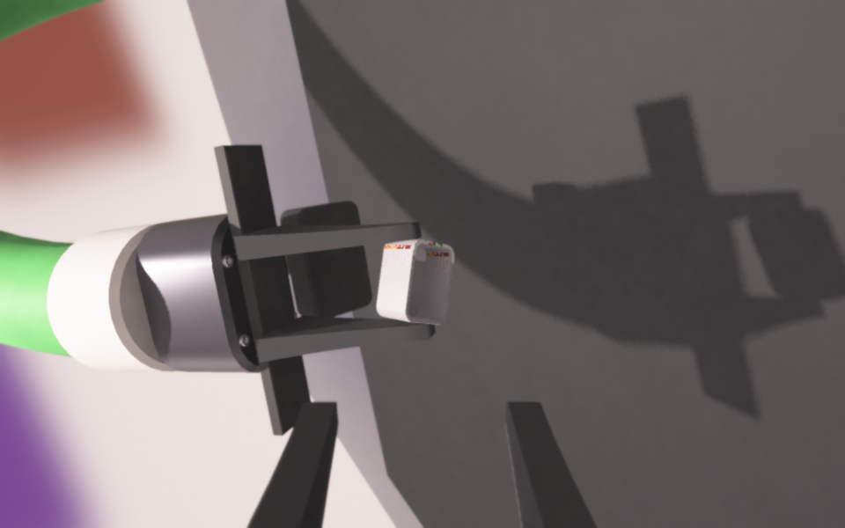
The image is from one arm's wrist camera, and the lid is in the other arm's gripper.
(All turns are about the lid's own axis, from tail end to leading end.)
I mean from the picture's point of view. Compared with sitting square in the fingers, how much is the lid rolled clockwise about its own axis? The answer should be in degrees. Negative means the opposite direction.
+20
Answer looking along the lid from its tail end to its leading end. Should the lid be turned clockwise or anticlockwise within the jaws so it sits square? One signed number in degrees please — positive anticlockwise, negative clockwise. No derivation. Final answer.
-20
